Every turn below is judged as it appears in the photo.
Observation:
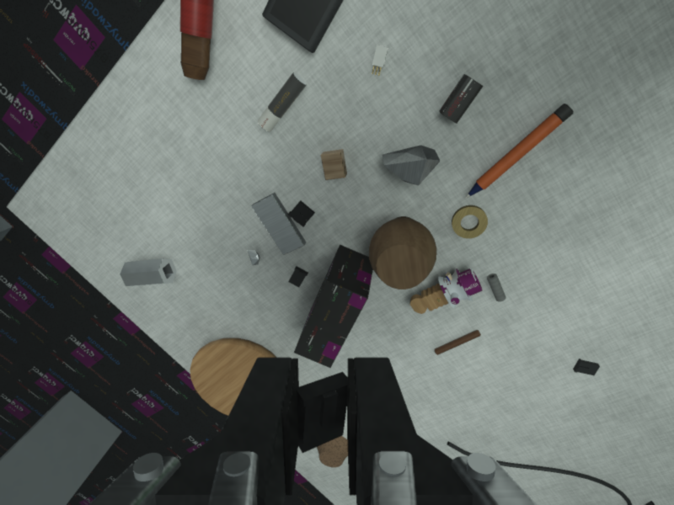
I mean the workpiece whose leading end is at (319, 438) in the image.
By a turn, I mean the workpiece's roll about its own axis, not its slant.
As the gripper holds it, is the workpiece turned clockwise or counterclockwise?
counterclockwise
